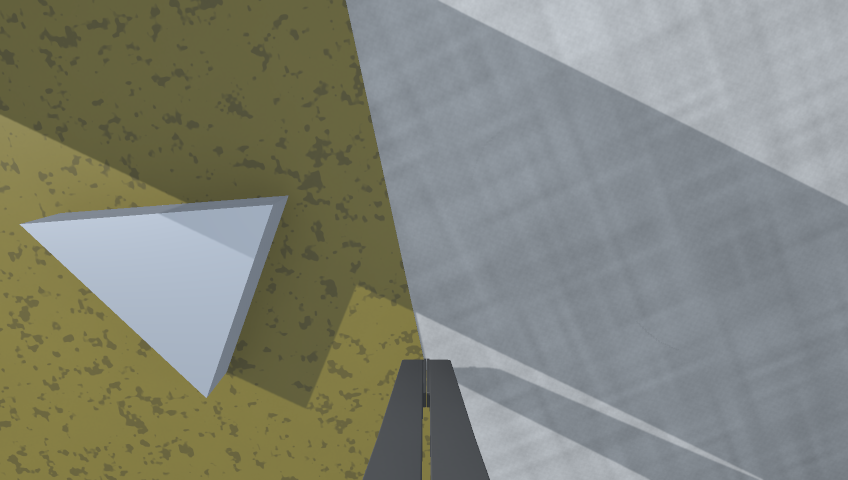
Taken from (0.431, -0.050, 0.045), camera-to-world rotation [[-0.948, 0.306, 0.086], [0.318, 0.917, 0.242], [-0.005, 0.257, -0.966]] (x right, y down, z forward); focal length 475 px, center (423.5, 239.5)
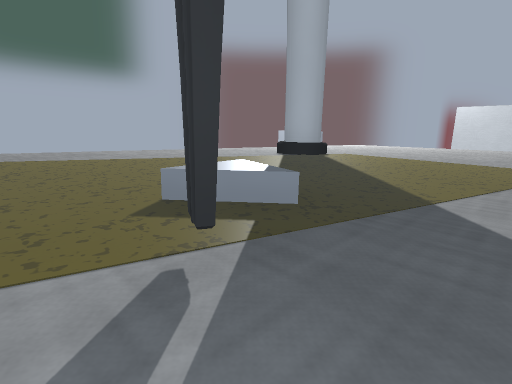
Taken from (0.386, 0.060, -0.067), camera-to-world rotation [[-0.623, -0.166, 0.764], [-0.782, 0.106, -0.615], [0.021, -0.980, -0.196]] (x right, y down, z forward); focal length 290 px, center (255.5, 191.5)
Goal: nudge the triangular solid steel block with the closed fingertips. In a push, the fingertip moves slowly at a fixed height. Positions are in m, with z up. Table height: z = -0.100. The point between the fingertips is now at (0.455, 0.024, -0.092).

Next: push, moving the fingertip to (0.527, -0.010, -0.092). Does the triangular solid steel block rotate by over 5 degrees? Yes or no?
Yes

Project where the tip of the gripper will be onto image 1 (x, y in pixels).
(178, 338)

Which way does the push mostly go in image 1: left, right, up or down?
left

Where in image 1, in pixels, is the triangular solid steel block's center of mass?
(180, 271)

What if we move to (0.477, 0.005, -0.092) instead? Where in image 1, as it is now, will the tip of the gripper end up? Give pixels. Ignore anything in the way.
(341, 332)
